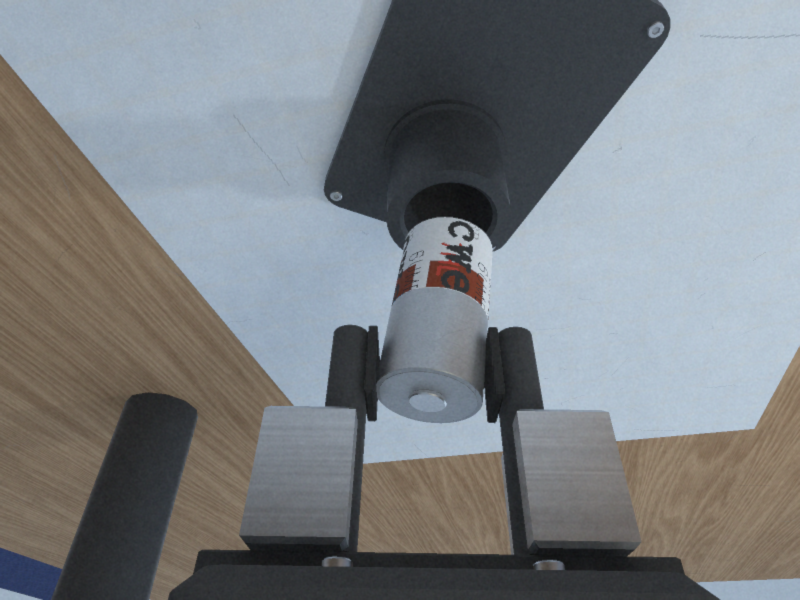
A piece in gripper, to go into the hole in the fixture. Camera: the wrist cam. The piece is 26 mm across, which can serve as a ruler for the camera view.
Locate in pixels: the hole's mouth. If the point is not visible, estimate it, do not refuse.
(448, 221)
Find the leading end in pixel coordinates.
(448, 249)
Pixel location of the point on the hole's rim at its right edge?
(493, 218)
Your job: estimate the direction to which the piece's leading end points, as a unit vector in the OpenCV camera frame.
[0.15, -0.77, 0.62]
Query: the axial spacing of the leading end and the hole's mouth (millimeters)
13.0 mm
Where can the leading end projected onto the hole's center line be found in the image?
(450, 250)
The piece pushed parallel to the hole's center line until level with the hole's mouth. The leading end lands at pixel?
(446, 219)
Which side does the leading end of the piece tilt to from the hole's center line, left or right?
Right
